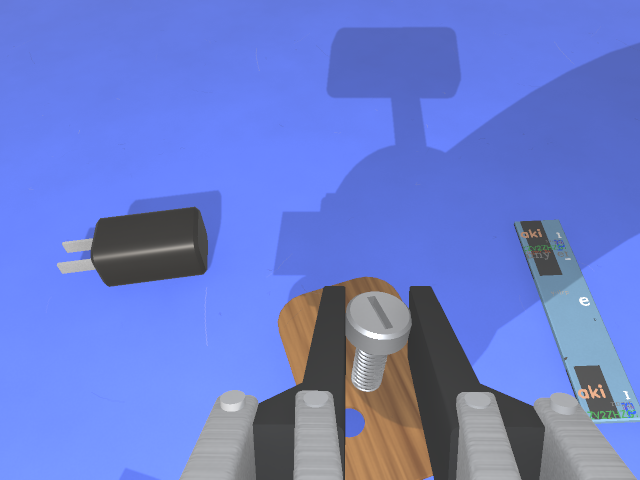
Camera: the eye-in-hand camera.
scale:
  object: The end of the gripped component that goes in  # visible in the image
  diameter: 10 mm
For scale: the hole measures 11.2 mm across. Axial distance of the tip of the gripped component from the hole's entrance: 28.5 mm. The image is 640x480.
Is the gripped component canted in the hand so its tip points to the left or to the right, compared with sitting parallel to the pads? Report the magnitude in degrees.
left, 6.6 degrees

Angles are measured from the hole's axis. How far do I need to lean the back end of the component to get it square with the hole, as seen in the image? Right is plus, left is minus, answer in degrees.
-6.1°

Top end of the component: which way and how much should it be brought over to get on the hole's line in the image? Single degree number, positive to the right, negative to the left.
-6.1°

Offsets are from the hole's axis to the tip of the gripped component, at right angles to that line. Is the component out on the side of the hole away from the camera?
Yes

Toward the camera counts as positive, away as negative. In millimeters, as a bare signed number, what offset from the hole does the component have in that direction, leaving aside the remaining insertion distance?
-2

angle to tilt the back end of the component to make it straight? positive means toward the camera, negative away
+12.3°

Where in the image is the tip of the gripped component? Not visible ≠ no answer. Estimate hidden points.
[365, 379]

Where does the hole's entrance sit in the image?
[349, 421]

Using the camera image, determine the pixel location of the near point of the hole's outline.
[348, 437]

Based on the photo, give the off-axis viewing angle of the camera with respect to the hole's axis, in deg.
22.0 degrees

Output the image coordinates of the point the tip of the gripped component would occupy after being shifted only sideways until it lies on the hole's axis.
[348, 385]

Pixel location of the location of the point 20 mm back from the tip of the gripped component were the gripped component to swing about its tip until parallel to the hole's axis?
[367, 348]

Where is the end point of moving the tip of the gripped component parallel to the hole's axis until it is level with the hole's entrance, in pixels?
[364, 416]

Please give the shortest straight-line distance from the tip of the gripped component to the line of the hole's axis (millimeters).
6 mm

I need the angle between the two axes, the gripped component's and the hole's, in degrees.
13.7 degrees
